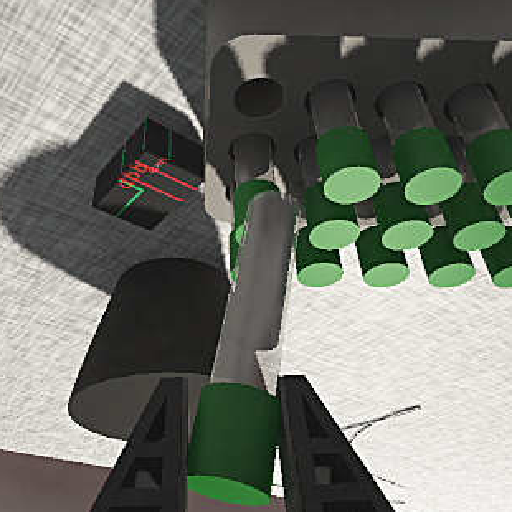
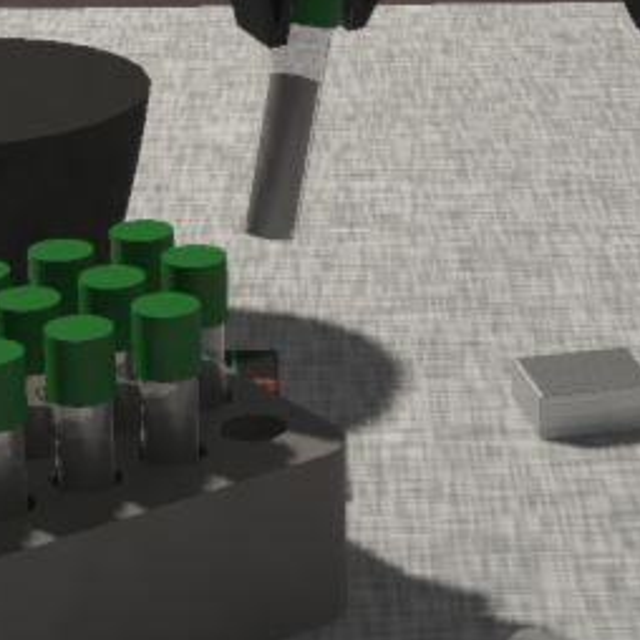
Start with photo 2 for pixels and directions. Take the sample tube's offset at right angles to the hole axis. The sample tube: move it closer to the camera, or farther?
Farther
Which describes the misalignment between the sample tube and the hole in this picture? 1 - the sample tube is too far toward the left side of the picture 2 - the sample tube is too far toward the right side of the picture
2
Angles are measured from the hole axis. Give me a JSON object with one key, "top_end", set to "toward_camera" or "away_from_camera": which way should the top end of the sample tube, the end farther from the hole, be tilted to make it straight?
{"top_end": "toward_camera"}
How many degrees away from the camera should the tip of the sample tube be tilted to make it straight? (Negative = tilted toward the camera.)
7°
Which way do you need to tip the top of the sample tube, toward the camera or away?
toward
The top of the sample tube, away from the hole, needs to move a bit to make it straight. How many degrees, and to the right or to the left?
11° to the left
